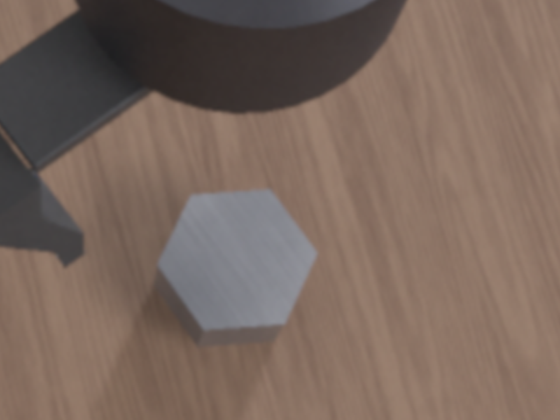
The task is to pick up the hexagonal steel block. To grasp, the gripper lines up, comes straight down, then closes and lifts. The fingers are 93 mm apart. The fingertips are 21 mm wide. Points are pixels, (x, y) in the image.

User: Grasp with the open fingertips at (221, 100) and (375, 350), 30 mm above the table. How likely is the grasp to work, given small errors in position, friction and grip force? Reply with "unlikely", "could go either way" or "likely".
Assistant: could go either way
